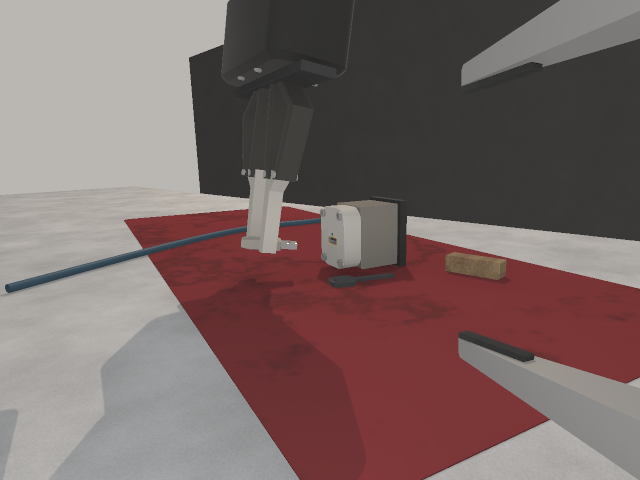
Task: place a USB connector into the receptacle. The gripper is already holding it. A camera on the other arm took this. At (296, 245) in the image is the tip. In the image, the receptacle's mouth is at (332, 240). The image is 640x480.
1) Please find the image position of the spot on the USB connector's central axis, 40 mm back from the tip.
(242, 242)
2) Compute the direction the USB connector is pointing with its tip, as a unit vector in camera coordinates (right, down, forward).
[0.99, 0.06, 0.14]
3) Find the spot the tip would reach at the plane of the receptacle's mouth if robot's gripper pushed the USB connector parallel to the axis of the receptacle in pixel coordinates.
(332, 240)
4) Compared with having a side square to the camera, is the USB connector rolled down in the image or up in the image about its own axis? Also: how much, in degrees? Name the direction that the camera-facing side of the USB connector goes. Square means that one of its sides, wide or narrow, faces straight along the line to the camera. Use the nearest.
Hard to tell from this view: probably between 11 deg up and 18 deg down. I'd look again from closer, or from another side.
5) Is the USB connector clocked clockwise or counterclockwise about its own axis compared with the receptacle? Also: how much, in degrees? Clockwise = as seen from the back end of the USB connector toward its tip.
Unclear from this view: somewhere between 17 deg clockwise and 13 deg counterclockwise. A closer look or another angle would help.
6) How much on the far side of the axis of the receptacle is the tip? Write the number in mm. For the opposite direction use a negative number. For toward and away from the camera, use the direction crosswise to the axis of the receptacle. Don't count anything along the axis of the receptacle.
0.0
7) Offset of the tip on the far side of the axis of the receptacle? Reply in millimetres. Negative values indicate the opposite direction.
0.0
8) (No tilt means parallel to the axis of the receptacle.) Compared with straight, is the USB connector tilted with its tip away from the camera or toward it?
It's tilted with its tip toward the camera.
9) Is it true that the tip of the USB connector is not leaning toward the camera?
No
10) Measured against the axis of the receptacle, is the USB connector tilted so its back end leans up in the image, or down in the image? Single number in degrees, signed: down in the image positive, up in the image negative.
-11
